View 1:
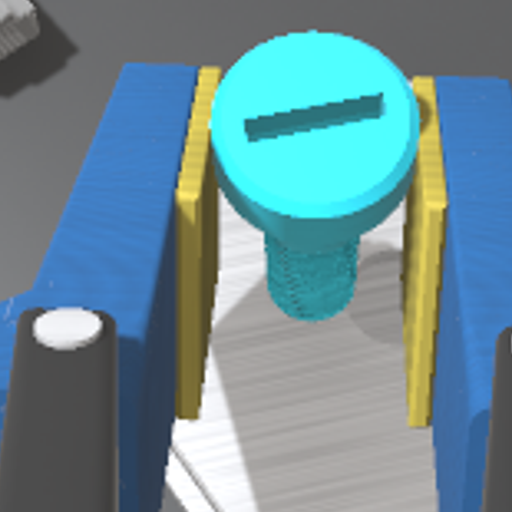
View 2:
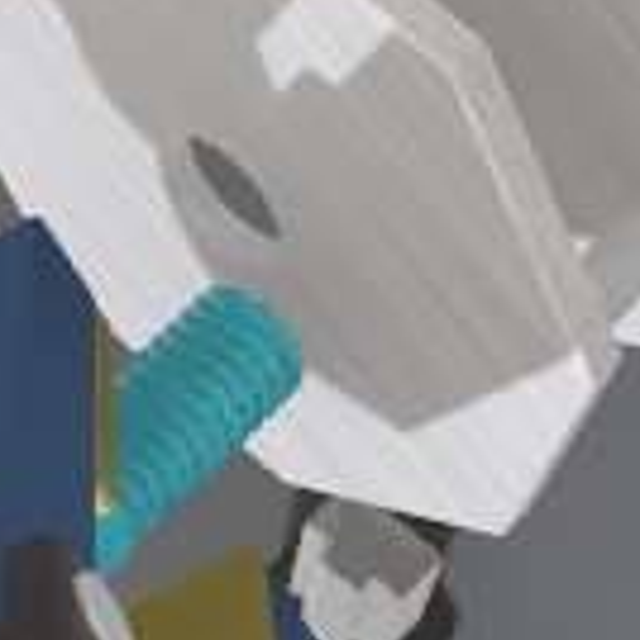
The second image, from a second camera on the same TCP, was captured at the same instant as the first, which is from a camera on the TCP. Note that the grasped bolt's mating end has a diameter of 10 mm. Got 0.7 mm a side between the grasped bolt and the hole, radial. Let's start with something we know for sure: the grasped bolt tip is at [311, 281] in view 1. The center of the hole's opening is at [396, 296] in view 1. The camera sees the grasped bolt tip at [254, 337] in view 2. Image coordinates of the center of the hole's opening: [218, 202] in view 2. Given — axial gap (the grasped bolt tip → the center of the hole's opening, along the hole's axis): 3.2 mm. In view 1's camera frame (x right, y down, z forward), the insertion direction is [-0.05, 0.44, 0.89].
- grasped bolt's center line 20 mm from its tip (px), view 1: [313, 204]
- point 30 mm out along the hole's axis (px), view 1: [415, 175]
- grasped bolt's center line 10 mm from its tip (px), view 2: [161, 425]
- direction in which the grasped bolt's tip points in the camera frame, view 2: [0.66, -0.64, 0.38]
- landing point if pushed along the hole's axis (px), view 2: [284, 310]
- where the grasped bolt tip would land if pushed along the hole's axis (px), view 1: [310, 292]
